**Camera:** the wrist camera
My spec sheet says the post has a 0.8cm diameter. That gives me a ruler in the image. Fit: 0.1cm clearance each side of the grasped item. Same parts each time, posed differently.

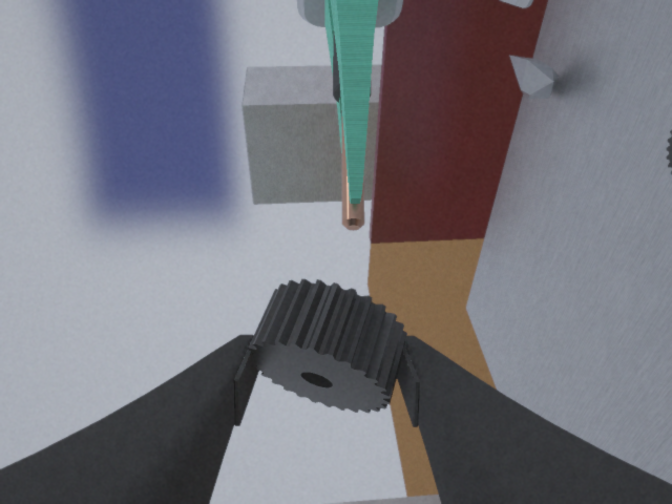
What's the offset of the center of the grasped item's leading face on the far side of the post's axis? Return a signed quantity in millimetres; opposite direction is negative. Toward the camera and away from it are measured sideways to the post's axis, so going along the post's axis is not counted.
-0.2
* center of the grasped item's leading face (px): (338, 320)
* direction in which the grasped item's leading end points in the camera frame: [0.31, -0.78, 0.54]

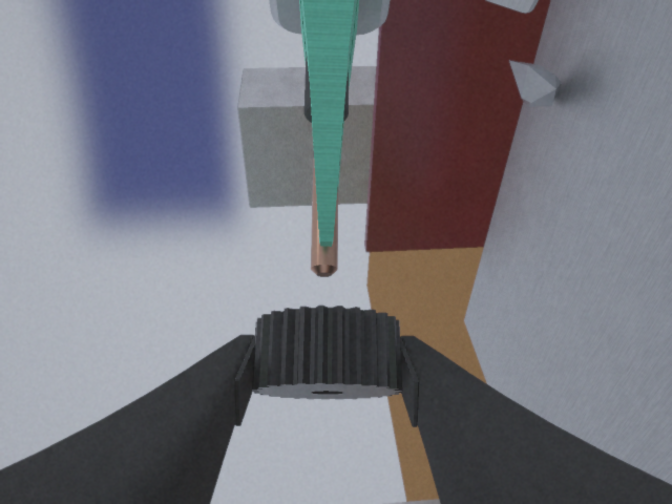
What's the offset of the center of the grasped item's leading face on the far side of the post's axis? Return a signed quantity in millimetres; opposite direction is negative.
17.3
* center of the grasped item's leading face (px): (327, 324)
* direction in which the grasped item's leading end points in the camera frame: [0.00, -0.93, 0.37]

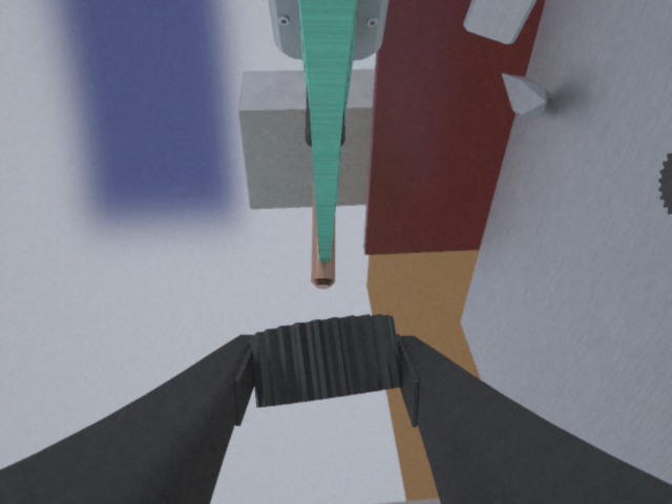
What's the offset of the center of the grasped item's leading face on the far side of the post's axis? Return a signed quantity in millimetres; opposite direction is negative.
-1.5
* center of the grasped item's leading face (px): (322, 328)
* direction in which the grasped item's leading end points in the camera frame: [-0.14, -0.96, 0.25]

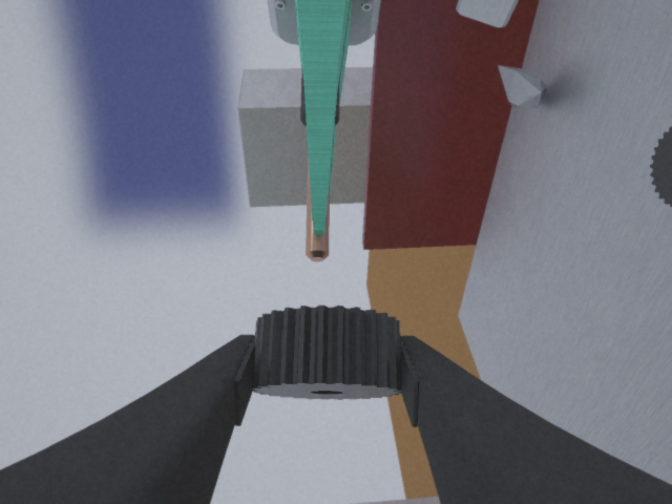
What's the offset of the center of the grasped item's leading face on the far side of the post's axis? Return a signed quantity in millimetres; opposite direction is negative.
-1.6
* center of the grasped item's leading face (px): (328, 324)
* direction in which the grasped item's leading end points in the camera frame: [0.01, -0.93, 0.37]

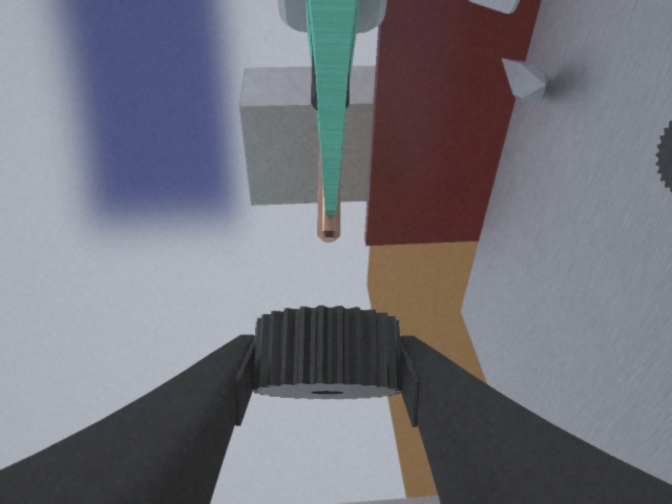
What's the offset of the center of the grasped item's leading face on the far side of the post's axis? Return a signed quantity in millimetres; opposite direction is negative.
0.0
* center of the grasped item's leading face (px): (327, 324)
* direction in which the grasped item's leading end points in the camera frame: [0.00, -0.93, 0.37]

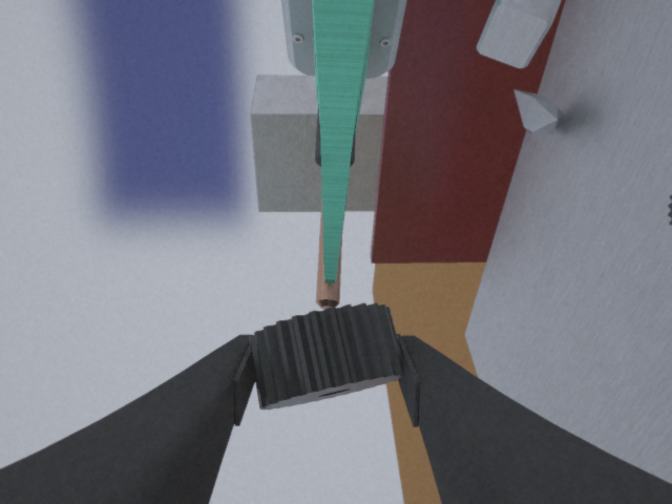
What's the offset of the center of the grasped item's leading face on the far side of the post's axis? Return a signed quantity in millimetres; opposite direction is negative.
-4.4
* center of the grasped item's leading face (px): (320, 325)
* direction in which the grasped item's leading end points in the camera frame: [-0.22, -0.92, 0.32]
